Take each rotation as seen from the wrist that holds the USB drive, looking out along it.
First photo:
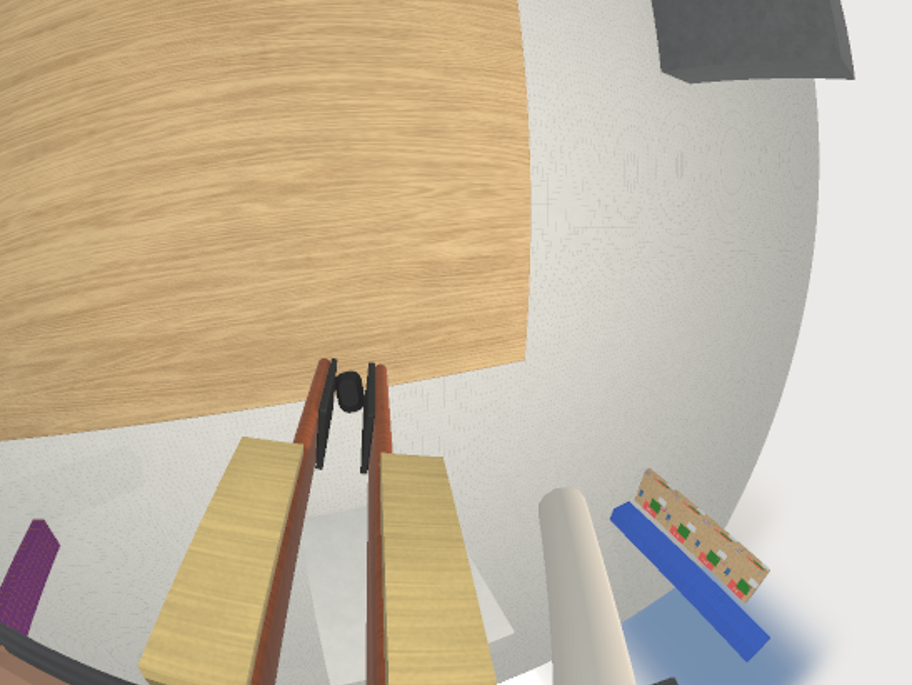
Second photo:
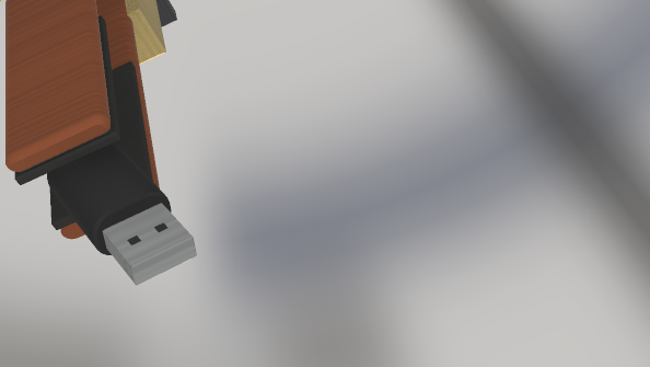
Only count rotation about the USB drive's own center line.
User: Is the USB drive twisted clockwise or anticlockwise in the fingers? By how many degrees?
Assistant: 18 deg anticlockwise
